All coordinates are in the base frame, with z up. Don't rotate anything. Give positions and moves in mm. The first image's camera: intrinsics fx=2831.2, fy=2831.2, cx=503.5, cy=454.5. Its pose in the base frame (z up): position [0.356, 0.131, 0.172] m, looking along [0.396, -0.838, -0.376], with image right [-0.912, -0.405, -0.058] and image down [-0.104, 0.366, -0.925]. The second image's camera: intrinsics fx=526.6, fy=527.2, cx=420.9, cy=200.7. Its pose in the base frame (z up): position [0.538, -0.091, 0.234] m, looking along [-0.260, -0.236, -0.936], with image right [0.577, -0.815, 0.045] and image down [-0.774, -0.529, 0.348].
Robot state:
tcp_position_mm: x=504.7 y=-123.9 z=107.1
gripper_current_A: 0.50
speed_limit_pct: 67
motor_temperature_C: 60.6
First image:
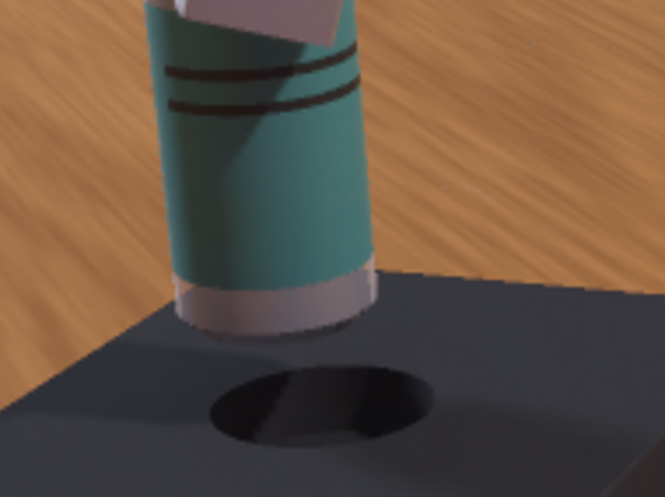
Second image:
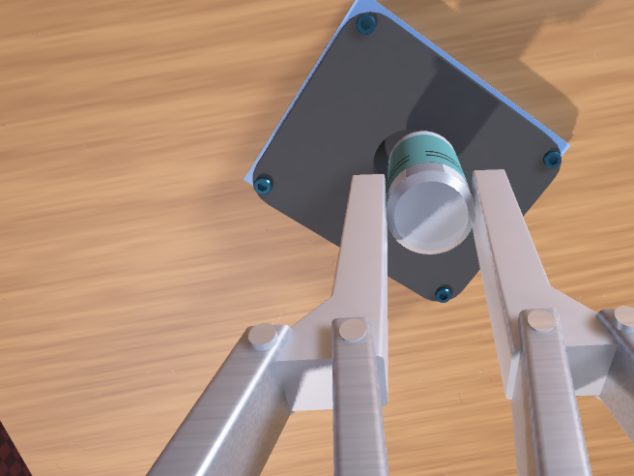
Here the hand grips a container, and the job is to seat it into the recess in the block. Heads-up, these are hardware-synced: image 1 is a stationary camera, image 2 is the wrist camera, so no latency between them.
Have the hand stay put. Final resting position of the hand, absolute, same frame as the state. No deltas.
x=504.7 y=-123.9 z=107.1

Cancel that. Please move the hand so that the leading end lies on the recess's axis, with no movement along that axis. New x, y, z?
x=499.5 y=-122.8 z=107.1
